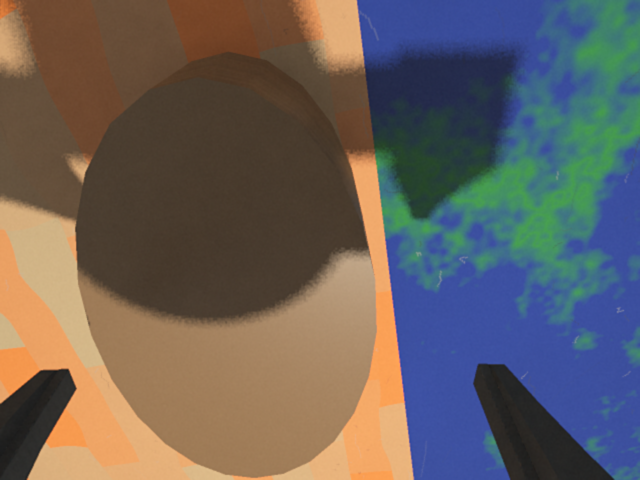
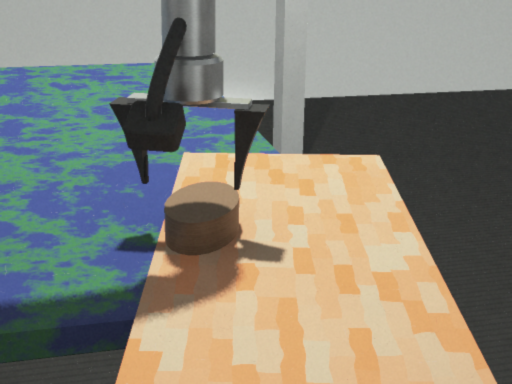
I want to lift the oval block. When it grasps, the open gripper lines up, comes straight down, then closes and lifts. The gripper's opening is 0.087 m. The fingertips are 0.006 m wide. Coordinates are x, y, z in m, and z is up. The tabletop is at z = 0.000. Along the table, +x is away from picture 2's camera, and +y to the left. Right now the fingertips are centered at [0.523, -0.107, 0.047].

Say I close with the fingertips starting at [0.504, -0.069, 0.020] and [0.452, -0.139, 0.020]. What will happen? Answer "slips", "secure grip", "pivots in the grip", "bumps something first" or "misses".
slips
